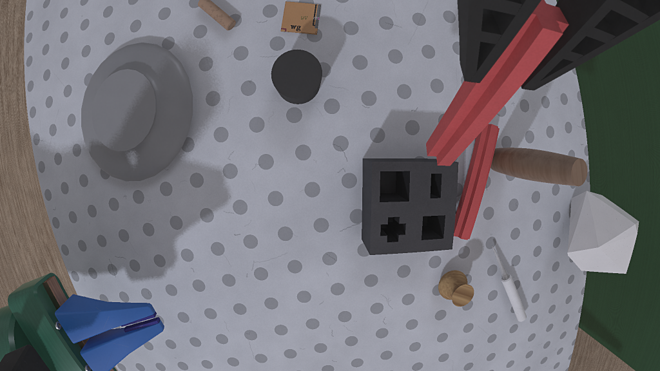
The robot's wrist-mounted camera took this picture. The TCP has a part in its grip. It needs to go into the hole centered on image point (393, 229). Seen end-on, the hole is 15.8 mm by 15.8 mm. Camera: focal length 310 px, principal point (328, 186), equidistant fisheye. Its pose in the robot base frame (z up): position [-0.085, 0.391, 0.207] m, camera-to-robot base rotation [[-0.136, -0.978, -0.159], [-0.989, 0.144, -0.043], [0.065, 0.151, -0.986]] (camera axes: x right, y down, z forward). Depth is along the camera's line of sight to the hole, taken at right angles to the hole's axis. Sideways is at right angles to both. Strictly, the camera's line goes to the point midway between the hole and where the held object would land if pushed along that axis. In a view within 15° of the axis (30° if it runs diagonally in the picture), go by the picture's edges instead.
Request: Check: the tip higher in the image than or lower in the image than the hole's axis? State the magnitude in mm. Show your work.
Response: Tip at (441, 150), hole at (393, 229)
Gap along the axis ≈ 45.2 mm
Pushed straight in, it lands at (410, 147)
Its miss has a component of 81.1 px up in the image
Scale that way ≈ 1.67 px/mm
Offset = 81.1 / 1.67 = 48.6 mm
Answer: Higher, 48.6 mm
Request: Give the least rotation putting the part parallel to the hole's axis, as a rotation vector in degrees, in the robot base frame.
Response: [1, -26, 0]
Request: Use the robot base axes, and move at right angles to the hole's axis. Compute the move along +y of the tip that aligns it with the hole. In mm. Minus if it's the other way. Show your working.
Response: Move down in the image ≈ 48.5 mm, along [-0.81, 0.58, 0.00]
Move farther from the camera ≈ 15.4 mm, along [-0.58, -0.81, 0.00]
y: 48.5 × 0.58 + 15.4 × -0.81 = 15.7 mm
Answer: 15.7
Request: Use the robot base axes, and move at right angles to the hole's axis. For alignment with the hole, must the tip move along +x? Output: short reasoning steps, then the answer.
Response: Move down in the image ≈ 48.5 mm, along [-0.81, 0.58, 0.00]
Move farther from the camera ≈ 15.4 mm, along [-0.58, -0.81, 0.00]
x: 48.5 × -0.81 + 15.4 × -0.58 = -48.2 mm
Answer: No
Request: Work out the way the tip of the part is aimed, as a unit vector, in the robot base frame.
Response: [-0.44, -0.02, -0.90]
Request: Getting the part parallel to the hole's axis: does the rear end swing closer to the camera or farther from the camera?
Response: Farther
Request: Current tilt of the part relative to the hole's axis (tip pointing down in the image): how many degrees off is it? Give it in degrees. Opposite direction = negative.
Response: 20
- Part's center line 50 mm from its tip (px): (488, 88)
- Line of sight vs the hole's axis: 23°
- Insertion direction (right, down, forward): [-0.07, -0.15, 0.99]
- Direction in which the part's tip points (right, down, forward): [0.02, 0.29, 0.96]
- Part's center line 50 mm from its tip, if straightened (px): (506, 157)
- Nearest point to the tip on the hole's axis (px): (418, 256)
